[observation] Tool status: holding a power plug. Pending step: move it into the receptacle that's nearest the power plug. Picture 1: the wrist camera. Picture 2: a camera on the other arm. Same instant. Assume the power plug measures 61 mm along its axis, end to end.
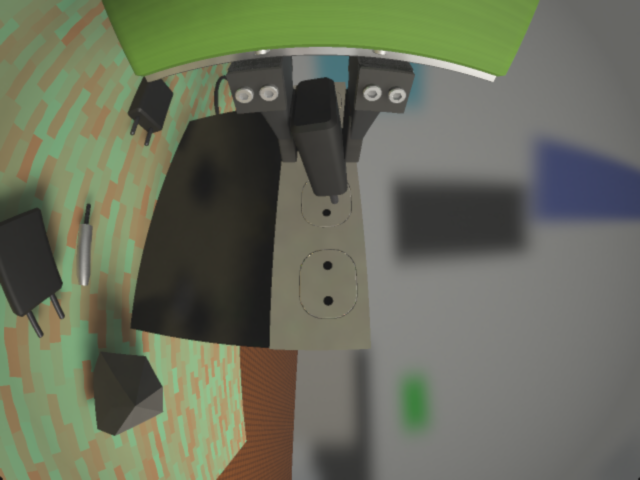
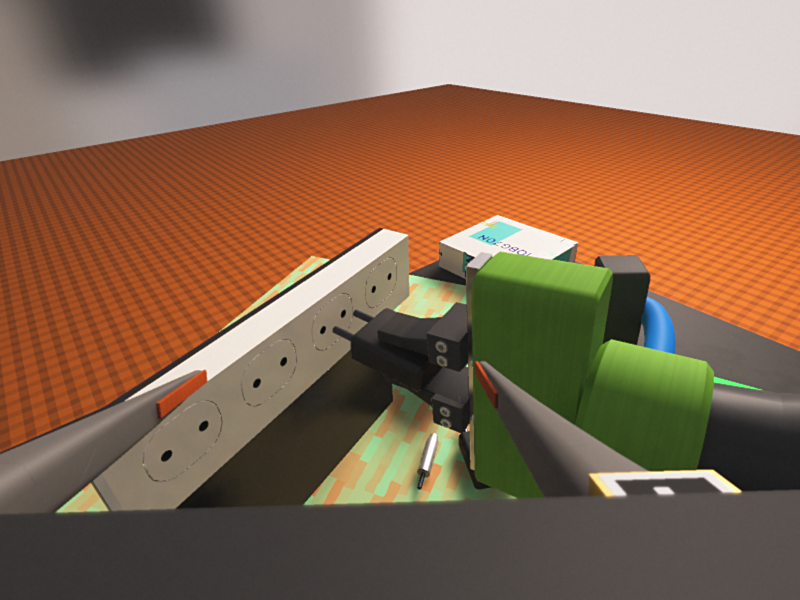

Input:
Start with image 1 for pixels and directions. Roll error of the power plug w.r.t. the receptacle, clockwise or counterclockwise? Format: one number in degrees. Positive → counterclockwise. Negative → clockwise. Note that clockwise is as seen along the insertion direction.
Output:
0
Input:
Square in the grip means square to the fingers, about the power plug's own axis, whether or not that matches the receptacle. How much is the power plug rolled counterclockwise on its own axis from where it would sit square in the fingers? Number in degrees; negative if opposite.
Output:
0
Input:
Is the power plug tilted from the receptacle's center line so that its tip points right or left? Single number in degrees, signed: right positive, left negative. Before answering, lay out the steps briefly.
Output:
Tip at (334,187)
50 mm back along its center line: (318,119)
If it were straight, that would be at (330,118)
The difference has a component of 11.7 px left
At about 2.43 px/mm, that's 11.7 / 2.43 = 4.8 mm
Its rear end leans asin(4.8 / 50) = 6° that way, so its tip points right
Answer: 6
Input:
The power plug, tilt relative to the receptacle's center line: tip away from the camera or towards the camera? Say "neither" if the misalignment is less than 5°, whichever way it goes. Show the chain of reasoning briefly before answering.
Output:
If it were straight, the power plug would be seen about 35° from end-on
It's seen about 36° from end-on
Its rear end leans 36 - 35 = 1° away from the camera, so its tip points towards the camera
Answer: neither
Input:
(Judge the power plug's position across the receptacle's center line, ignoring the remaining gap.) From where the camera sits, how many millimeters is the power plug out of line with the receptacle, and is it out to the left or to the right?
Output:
5.3 mm, to the right
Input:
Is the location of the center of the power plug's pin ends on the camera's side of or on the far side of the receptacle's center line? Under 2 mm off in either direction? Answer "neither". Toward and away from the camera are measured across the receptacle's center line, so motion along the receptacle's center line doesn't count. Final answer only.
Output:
neither
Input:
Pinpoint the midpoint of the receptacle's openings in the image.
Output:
(326,199)
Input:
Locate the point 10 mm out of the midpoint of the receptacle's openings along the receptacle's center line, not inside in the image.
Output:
(325,189)
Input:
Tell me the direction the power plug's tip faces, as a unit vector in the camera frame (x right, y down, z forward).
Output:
[0.18, 0.40, 0.90]
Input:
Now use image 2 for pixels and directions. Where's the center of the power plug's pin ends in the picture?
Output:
(344,320)
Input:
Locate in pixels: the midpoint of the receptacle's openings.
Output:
(333,321)
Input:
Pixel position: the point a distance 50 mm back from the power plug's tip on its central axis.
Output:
(419,355)
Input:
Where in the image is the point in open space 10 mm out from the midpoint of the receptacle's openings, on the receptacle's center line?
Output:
(346,326)
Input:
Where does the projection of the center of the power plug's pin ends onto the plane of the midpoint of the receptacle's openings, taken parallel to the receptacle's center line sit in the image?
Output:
(331,315)
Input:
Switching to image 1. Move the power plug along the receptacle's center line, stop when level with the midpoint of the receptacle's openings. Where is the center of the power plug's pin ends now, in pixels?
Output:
(334,196)
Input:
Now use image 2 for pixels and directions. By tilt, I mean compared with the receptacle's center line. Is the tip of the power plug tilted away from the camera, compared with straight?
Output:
No
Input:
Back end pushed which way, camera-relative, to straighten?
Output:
Toward the camera.
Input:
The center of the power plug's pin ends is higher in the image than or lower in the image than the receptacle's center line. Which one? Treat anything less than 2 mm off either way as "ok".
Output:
Higher
